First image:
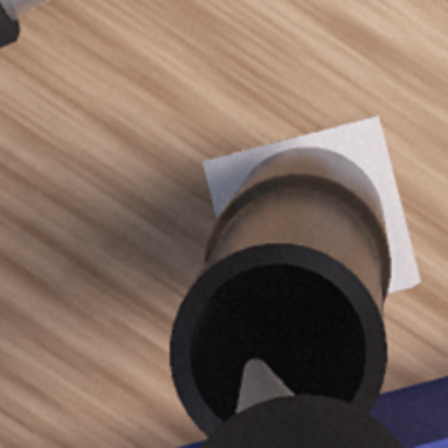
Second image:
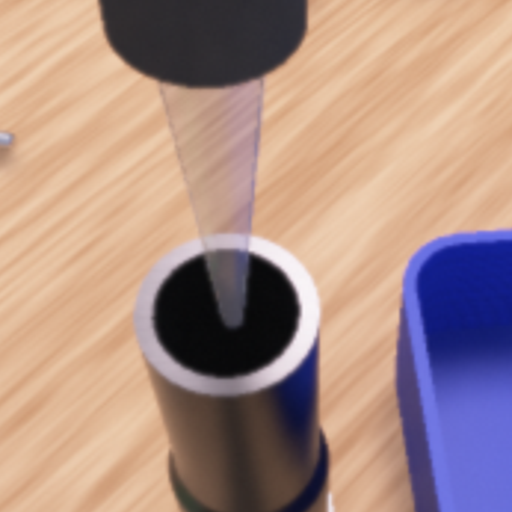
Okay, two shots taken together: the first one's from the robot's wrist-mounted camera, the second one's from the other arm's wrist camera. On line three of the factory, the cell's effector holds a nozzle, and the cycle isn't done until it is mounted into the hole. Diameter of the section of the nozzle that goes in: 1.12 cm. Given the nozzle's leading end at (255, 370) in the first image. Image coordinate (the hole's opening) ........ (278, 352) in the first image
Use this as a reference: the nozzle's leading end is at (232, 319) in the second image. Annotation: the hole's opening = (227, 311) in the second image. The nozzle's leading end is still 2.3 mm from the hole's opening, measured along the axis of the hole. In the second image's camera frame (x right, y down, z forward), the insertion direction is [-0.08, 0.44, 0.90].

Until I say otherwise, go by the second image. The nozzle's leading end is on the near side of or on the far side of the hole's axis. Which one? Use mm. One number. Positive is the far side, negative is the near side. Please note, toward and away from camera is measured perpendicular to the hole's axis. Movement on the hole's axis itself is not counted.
-2
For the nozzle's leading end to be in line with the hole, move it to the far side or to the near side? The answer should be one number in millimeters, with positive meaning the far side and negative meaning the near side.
2
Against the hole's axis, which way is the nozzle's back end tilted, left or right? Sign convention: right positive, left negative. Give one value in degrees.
1.8
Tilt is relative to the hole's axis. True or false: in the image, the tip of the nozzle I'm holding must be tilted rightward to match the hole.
True
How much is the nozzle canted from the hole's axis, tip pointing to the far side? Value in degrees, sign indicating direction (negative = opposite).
-7.7
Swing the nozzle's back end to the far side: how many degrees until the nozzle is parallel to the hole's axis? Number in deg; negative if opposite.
-7.7
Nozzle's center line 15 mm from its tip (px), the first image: (266, 408)
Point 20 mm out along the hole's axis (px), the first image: (266, 405)
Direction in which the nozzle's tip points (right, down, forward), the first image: [-0.15, 0.04, 0.99]
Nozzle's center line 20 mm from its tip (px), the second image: (223, 209)
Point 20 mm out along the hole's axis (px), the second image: (213, 223)
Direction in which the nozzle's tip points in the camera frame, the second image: [-0.08, 0.56, 0.83]
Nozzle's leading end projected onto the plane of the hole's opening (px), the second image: (234, 328)
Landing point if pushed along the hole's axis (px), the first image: (256, 364)
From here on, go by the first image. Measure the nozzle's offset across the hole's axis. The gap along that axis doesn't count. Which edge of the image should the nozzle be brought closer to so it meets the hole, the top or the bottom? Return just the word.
top
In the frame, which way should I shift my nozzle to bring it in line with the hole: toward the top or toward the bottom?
top
